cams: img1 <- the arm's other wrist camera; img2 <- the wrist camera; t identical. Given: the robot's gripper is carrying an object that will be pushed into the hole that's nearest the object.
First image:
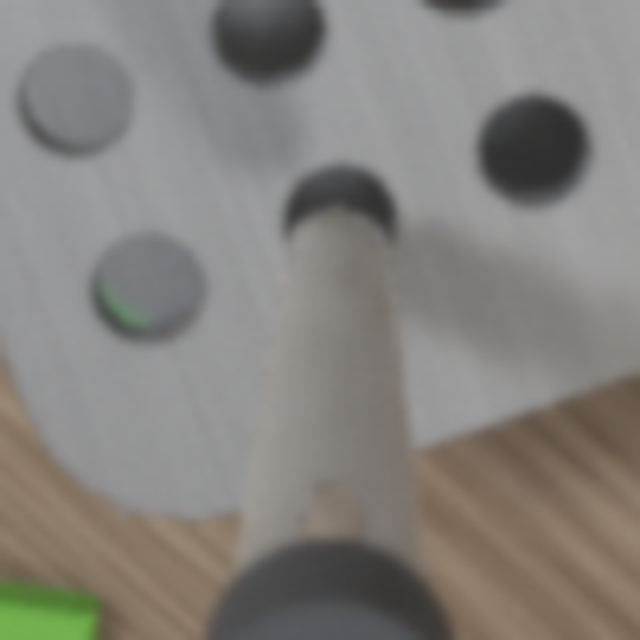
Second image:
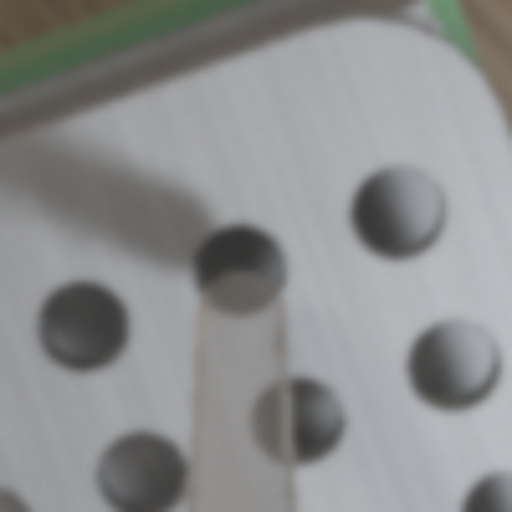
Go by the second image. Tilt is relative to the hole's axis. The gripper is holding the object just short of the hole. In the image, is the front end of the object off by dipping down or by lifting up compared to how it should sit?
up
